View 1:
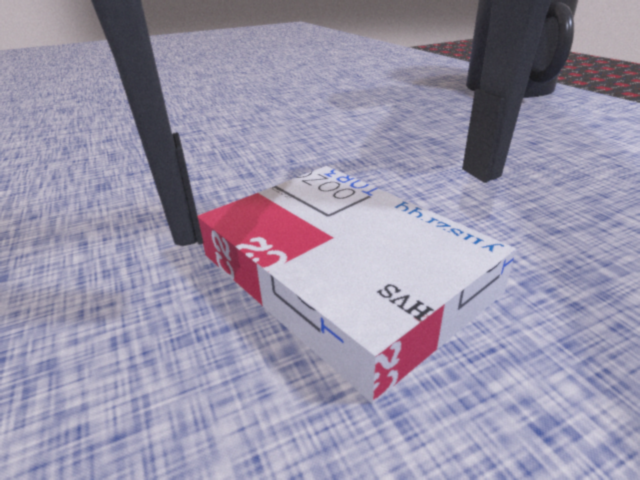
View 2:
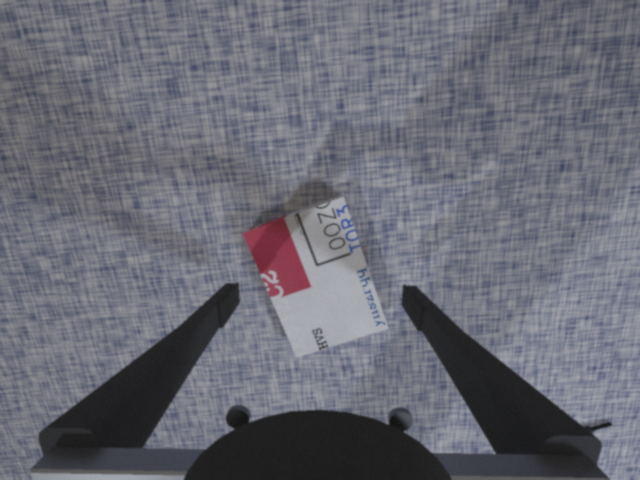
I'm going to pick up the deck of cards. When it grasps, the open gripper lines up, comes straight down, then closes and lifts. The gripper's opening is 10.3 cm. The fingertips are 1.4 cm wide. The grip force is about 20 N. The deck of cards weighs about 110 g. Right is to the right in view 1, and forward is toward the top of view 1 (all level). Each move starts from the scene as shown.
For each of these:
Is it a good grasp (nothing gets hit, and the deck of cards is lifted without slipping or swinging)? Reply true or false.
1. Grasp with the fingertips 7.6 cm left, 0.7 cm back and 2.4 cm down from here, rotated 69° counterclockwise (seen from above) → false
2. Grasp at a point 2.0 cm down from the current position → true
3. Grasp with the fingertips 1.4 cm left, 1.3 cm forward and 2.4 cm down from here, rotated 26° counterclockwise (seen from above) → true
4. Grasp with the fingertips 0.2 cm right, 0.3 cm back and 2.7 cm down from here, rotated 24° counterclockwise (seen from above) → true
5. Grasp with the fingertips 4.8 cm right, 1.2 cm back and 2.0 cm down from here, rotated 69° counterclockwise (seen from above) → false
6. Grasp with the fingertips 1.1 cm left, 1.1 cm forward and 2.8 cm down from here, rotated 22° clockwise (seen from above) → false
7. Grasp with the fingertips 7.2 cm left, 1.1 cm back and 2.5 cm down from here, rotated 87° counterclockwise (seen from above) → false
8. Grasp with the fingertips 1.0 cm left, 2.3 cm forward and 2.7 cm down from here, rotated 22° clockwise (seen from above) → false
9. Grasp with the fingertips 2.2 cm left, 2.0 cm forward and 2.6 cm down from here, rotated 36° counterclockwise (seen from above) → true
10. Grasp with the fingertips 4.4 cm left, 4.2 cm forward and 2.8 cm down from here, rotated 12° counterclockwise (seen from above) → false
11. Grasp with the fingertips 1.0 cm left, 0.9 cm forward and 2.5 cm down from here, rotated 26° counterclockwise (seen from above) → true
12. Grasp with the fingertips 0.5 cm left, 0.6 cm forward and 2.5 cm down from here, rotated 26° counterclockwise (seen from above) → true
